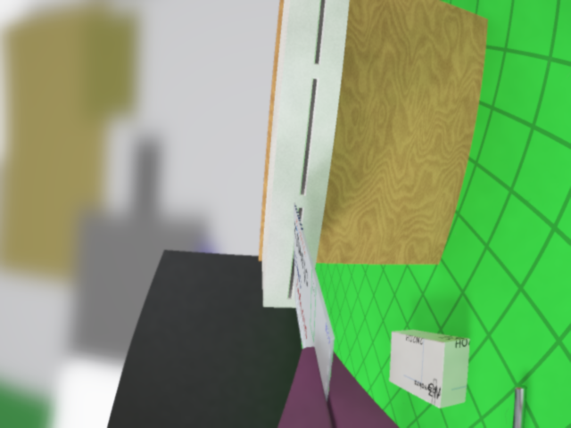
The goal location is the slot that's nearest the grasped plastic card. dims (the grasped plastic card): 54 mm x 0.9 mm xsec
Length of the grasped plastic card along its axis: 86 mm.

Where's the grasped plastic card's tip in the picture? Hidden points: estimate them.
(295, 253)

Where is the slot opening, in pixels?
(294, 257)

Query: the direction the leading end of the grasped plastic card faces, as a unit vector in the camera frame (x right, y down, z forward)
[-0.08, -0.39, 0.92]

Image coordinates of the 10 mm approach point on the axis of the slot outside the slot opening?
(297, 267)

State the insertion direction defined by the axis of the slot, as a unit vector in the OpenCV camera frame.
[-0.08, -0.39, 0.92]

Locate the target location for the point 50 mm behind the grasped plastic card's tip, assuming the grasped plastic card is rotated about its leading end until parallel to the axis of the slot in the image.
(308, 321)

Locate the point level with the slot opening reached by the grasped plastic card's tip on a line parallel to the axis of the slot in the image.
(293, 247)

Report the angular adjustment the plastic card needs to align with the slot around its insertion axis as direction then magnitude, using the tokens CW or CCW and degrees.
CW 7

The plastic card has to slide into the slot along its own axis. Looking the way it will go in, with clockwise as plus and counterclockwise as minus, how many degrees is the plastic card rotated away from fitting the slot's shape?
-7°

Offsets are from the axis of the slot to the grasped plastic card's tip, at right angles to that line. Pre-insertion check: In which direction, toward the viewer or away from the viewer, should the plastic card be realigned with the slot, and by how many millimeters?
Away from the viewer, 6 mm

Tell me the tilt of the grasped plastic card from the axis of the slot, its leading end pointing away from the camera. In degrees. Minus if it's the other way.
0

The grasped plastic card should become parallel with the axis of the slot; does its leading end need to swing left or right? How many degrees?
0 deg
